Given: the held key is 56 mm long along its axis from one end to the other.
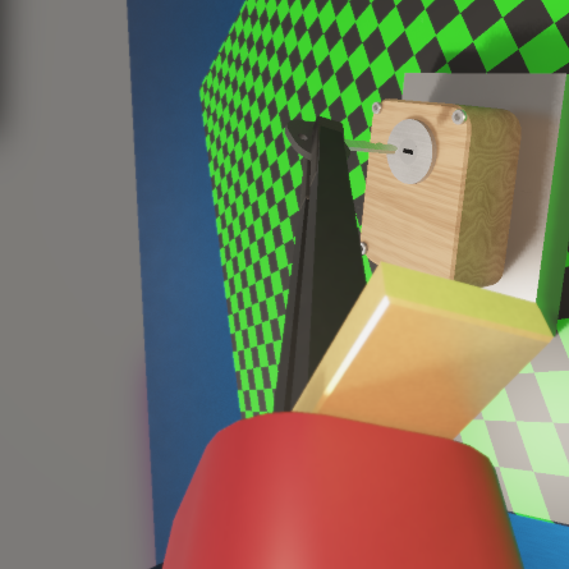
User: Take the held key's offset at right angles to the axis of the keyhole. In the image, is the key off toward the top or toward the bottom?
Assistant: Top
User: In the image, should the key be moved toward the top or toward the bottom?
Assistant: Bottom
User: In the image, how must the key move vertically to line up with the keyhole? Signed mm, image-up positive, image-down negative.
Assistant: -1 mm
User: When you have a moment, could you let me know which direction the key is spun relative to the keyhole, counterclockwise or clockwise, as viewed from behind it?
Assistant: Clockwise
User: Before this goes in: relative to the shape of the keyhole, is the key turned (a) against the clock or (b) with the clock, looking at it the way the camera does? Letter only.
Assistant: b
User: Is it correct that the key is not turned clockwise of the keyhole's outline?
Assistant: No
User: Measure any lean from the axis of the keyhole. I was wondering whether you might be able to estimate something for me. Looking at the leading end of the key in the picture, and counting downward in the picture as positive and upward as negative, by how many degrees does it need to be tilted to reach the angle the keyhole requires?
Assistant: -3°
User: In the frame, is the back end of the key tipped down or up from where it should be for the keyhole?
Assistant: up
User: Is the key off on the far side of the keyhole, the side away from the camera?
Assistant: No
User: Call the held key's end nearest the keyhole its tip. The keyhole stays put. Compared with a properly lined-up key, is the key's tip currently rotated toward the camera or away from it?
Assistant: The tip is rotated 2° away from the camera.
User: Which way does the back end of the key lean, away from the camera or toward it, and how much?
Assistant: Toward the camera, 2 degrees.
